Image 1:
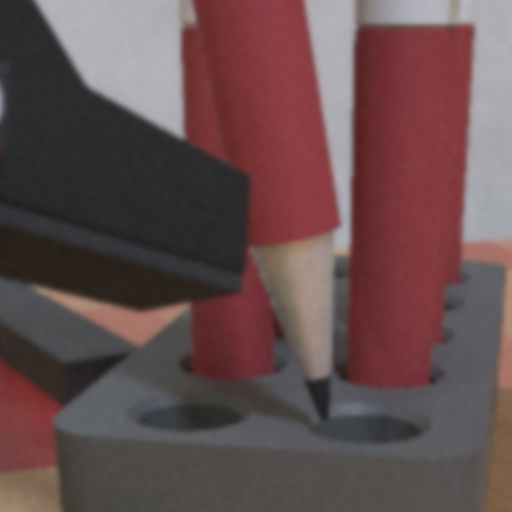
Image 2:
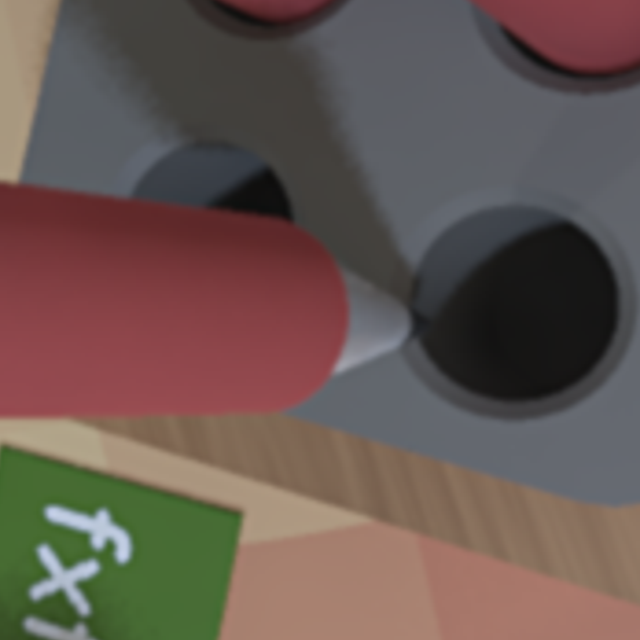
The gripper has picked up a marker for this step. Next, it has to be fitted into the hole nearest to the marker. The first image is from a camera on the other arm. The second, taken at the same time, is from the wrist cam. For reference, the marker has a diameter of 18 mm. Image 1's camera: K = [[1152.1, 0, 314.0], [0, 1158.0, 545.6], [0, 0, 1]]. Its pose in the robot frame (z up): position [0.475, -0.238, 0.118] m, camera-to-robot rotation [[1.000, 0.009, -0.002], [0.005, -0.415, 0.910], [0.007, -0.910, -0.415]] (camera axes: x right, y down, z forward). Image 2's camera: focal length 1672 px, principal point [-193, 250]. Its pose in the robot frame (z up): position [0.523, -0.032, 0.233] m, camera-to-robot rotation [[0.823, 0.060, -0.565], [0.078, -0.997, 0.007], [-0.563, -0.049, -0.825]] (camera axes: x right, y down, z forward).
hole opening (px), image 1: [366, 422]
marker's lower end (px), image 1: [324, 418]
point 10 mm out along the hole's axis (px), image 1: [368, 370]
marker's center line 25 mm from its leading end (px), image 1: [300, 284]
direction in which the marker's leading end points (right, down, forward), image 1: [0.18, 0.90, 0.41]
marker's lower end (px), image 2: [422, 324]
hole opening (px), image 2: [508, 302]
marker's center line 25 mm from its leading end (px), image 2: [305, 317]
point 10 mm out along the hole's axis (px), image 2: [486, 300]
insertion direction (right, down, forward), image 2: [0.56, 0.05, 0.82]
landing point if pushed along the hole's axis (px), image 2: [426, 325]
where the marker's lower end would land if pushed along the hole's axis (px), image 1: [324, 426]
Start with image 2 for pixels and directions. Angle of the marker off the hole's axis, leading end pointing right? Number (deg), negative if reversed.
10.5
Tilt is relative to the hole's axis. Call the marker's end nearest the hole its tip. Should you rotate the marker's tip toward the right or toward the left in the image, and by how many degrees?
Toward the left, 10.5°
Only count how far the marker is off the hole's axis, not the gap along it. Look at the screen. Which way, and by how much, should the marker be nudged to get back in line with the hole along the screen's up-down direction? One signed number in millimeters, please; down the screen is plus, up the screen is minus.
-2.2 mm
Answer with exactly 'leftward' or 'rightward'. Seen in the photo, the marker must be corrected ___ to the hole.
rightward
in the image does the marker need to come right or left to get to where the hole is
right
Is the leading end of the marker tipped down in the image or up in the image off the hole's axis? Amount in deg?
0.9° down
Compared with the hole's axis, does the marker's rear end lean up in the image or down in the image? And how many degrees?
0.9° up
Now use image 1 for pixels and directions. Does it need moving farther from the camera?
Yes.
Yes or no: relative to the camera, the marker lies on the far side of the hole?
No
